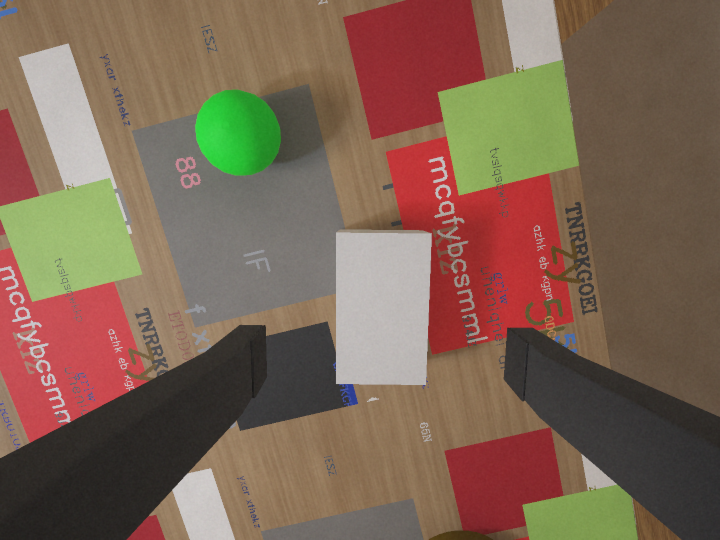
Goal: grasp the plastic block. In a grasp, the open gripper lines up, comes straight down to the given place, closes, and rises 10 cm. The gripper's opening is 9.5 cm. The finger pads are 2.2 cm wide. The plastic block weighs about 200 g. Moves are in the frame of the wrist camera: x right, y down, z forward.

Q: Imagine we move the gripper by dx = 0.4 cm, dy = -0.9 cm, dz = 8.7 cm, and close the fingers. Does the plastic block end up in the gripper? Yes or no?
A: No

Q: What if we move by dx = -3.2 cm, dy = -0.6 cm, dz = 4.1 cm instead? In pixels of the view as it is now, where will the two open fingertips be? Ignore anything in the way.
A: [221, 323] and [410, 325]

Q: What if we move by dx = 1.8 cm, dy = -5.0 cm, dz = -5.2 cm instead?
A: [288, 205] and [645, 208]
